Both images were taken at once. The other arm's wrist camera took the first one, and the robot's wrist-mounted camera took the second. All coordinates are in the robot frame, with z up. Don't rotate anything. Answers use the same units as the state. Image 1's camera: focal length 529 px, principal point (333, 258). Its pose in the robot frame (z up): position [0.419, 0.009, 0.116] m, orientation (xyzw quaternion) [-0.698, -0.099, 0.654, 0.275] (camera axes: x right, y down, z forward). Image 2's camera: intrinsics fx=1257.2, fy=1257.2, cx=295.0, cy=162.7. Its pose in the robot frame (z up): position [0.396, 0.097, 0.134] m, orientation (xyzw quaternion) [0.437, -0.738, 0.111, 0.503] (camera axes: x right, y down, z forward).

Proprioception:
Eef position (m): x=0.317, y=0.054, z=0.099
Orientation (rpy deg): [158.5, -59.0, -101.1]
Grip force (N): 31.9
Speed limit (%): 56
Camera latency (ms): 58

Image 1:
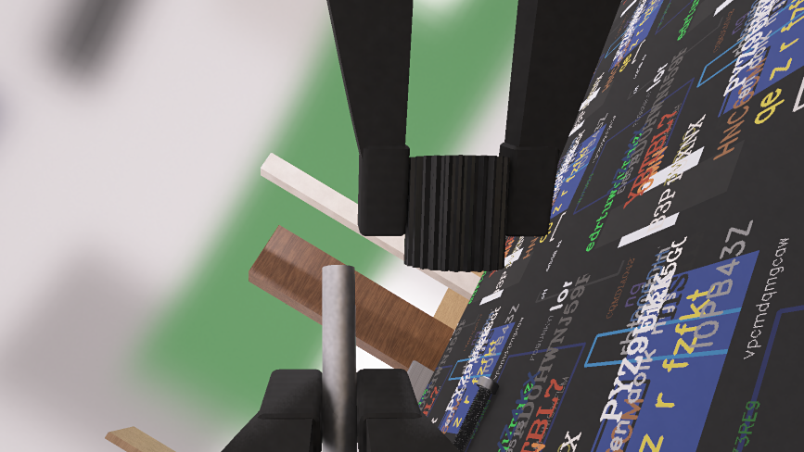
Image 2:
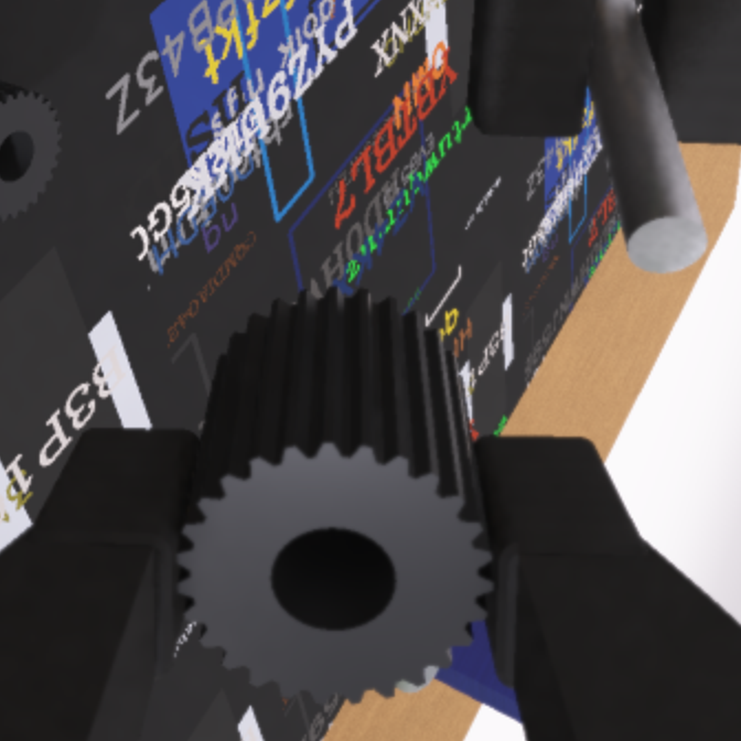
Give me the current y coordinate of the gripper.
0.054

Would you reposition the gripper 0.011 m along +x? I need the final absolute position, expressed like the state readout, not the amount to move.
x=0.328, y=0.054, z=0.099

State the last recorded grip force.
31.9 N

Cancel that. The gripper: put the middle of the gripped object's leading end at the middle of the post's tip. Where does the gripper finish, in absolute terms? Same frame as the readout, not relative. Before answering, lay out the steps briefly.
Now at x=0.317, y=0.054, z=0.099
Move by x=0.011, y=-0.016, z=0.020
x: 0.317 + 0.011 = 0.328
y: 0.054 - 0.016 = 0.038
z: 0.099 + 0.020 = 0.119
Answer: x=0.328, y=0.038, z=0.119
